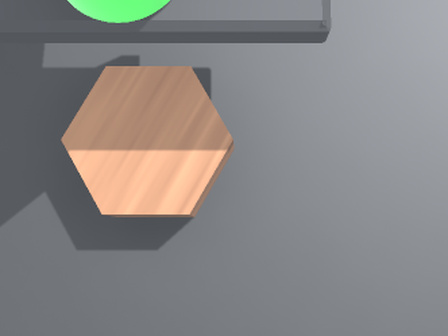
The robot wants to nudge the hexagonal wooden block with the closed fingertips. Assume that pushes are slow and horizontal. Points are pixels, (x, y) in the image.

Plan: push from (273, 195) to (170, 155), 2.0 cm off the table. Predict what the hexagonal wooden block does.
It slides along with almost no turn.

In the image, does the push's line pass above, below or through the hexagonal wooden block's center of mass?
Through it

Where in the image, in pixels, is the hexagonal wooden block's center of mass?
(151, 144)

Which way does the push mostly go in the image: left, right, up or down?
left
